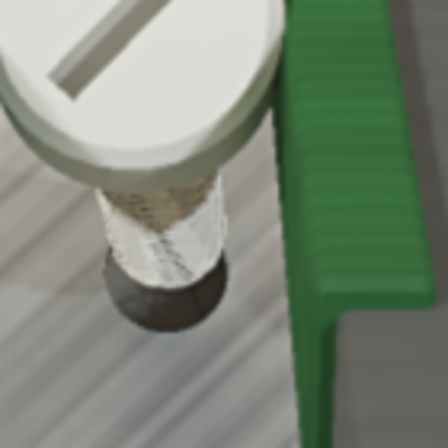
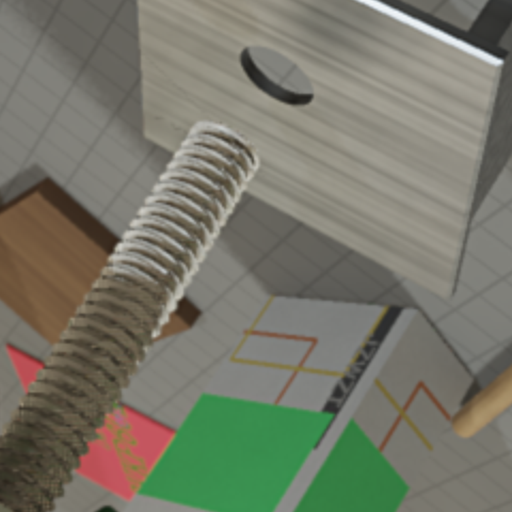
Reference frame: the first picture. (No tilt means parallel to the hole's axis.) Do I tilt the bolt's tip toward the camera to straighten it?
Yes.
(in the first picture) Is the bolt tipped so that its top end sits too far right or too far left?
left
